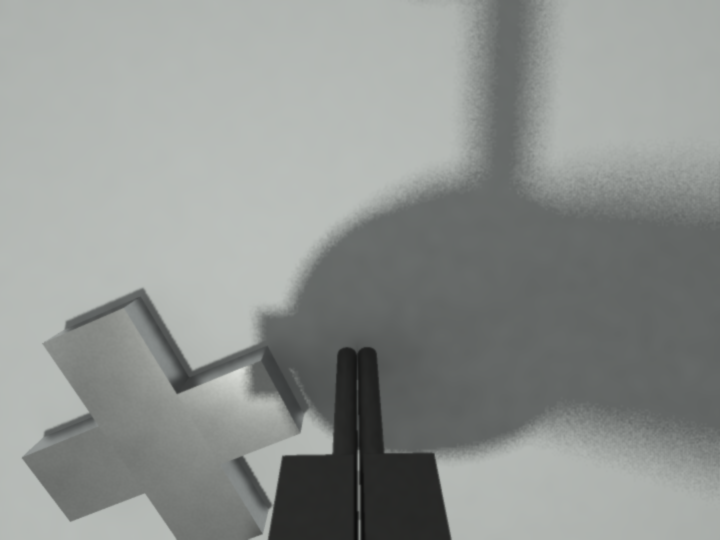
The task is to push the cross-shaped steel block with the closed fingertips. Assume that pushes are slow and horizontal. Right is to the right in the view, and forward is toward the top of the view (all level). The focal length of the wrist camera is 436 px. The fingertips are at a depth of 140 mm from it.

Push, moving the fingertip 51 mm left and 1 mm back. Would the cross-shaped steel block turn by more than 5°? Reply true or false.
true

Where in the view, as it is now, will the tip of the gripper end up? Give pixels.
(197, 366)

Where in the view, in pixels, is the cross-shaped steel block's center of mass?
(167, 435)

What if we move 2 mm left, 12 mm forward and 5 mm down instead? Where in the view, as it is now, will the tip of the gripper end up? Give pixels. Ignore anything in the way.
(349, 322)

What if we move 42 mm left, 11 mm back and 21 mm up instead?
(205, 437)
